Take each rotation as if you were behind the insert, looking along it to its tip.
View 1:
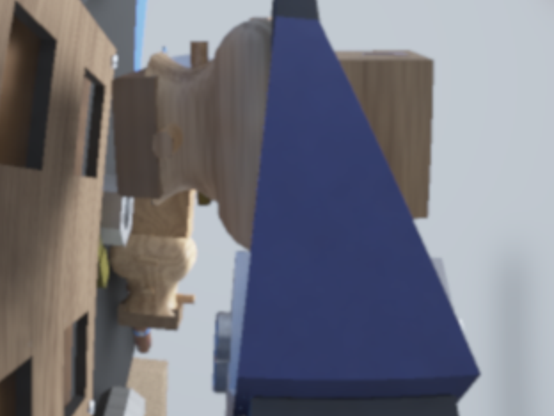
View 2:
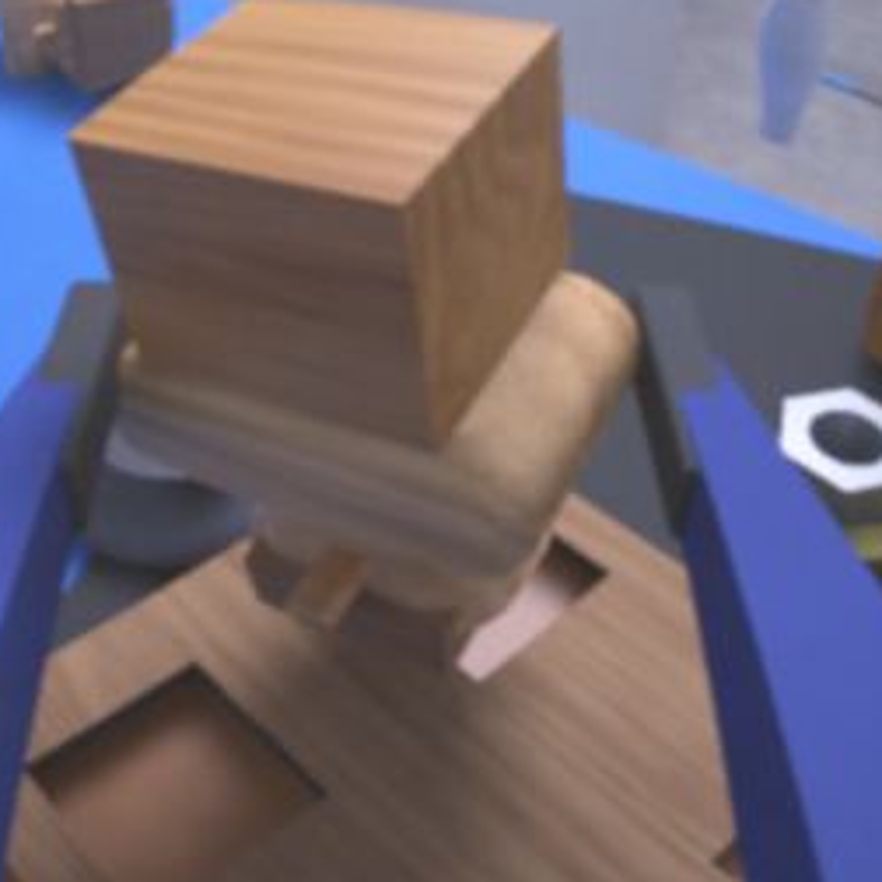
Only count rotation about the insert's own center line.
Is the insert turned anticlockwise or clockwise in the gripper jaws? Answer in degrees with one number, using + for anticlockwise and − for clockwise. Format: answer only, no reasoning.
-29
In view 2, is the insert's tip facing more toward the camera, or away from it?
away
